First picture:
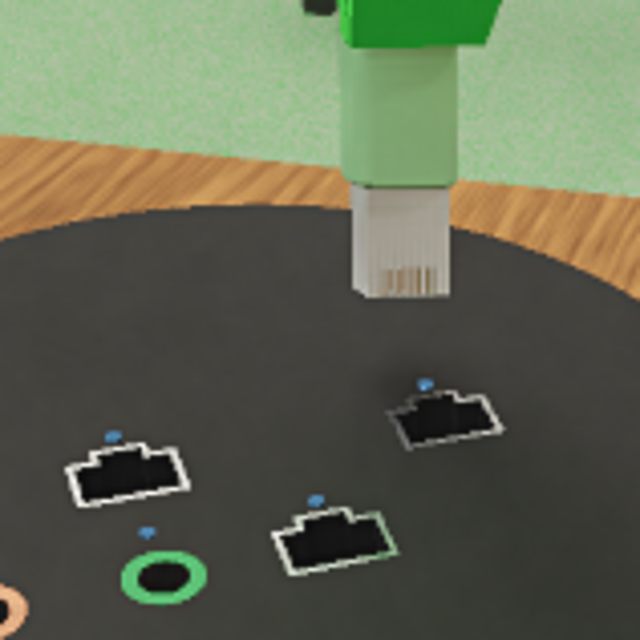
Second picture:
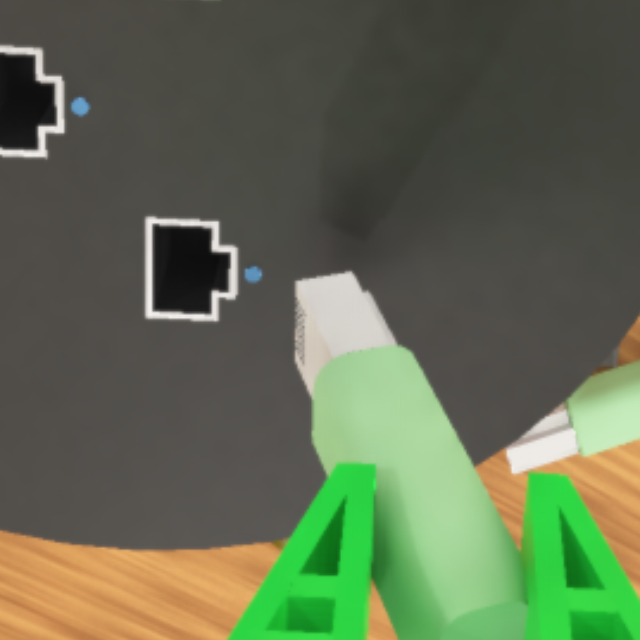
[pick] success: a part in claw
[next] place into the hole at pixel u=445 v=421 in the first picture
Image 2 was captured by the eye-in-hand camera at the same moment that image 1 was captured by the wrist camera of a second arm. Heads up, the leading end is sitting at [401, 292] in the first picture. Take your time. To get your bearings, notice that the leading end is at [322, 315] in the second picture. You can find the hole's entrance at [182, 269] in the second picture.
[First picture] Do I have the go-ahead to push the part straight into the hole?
No. Tilt the part's back end 22° nearer to the camera, pivoting on its leading end. Shift the part 5.5 mm to the right and 16.7 mm nearer to the camera. Then slide it straight in.
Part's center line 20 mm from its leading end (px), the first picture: [399, 144]
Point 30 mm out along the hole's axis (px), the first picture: [442, 229]
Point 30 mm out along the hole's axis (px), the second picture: [143, 409]
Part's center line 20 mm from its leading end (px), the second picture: [377, 428]
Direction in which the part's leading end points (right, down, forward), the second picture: [-0.35, -0.51, 0.79]
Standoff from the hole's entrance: 9.7 mm
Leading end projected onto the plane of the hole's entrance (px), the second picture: [327, 274]
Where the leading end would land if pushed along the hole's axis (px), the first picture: [403, 350]
